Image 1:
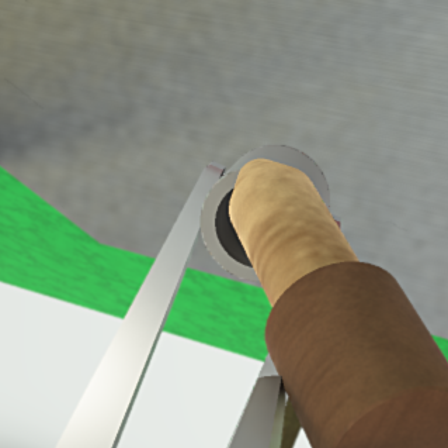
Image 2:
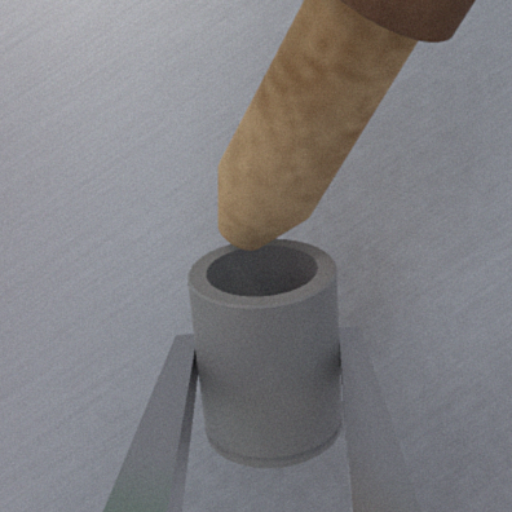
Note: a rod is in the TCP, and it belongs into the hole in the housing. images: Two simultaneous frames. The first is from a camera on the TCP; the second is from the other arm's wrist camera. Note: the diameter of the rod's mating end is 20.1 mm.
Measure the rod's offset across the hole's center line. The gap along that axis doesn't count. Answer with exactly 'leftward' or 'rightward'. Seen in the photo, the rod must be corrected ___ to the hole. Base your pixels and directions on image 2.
rightward

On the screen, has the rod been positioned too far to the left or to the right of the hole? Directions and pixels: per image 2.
It has been positioned too far to the left.

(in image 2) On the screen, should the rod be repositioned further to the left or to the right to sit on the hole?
It should be repositioned further to the right.

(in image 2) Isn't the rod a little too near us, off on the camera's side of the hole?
No

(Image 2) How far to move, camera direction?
11.4 mm toward the camera.

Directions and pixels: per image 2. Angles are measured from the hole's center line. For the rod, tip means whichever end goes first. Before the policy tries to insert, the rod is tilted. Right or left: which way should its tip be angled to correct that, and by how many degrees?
Right, 28.3 degrees

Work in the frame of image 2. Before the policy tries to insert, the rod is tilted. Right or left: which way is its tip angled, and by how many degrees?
Left, 28.3 degrees

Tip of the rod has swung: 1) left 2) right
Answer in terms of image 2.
1

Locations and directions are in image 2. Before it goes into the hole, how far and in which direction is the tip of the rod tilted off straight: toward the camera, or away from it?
14.2° away from the camera
